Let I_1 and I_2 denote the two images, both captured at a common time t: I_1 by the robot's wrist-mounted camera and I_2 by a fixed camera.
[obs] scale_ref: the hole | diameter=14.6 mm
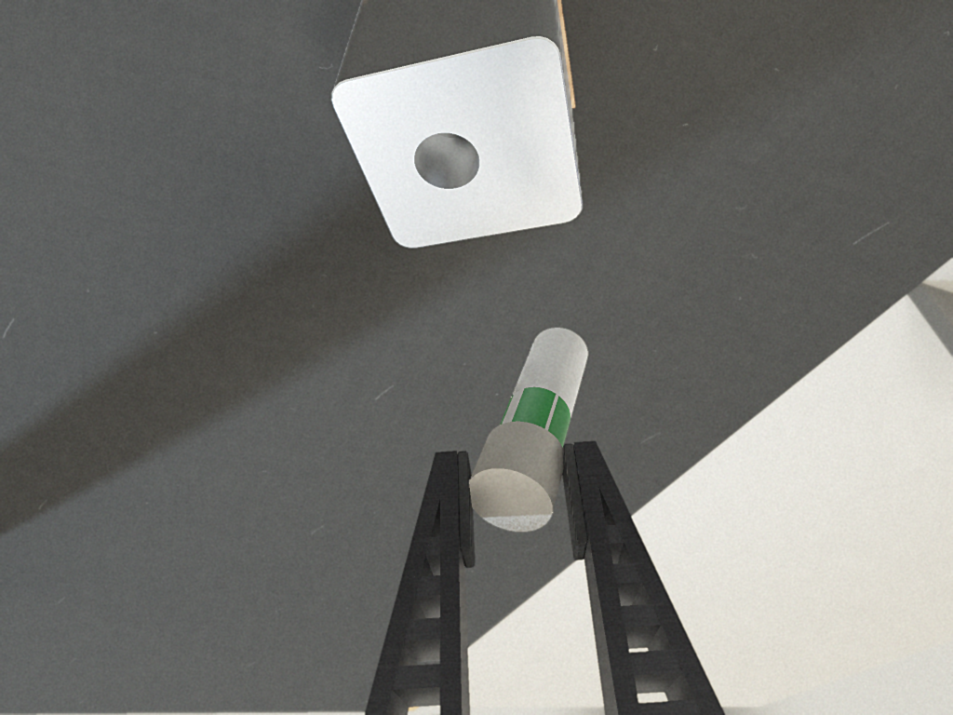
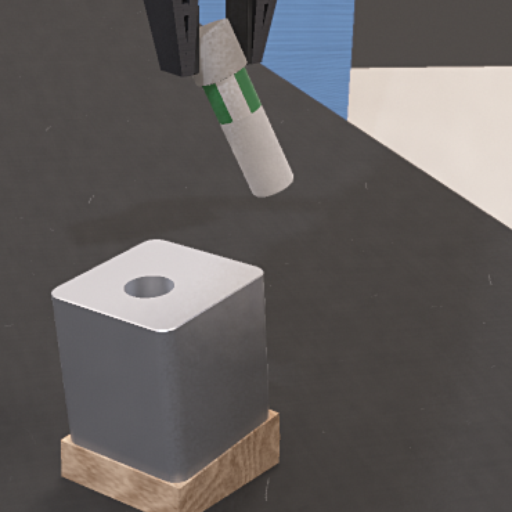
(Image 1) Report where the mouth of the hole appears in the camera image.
[446, 161]

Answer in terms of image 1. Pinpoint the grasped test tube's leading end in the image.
[560, 348]

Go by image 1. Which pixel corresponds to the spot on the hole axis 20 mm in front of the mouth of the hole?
[440, 221]

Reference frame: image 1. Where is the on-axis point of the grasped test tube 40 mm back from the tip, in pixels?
[517, 474]

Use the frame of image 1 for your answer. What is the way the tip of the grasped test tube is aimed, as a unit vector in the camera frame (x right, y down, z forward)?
[0.29, -0.56, 0.78]

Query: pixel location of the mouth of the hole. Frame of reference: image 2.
[149, 286]

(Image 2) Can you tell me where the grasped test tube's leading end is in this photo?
[274, 187]

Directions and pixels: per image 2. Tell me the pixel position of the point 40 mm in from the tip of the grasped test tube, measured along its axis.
[212, 53]

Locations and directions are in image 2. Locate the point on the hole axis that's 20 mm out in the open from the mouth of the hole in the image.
[143, 222]

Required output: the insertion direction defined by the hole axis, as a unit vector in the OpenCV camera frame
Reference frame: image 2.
[0.01, 0.88, 0.48]

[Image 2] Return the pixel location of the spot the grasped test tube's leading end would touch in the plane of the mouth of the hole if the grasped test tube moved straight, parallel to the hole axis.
[278, 288]

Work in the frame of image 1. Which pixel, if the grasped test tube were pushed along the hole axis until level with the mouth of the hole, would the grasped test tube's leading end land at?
[554, 253]

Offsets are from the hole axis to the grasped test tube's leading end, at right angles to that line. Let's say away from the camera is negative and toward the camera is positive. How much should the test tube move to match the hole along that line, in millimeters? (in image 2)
-6.0 mm

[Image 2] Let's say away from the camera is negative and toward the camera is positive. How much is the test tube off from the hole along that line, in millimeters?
+6.0 mm

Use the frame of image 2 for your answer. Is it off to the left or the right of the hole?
right

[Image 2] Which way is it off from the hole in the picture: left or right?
Right

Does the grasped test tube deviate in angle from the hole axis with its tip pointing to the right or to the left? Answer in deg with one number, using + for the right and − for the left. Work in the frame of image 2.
22

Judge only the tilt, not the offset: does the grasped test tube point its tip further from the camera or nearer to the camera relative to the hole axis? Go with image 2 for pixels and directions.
nearer

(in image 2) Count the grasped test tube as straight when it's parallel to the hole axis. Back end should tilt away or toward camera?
toward

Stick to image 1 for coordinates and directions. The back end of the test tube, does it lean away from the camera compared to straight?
No

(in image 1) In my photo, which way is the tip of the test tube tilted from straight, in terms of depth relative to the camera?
Away from the camera
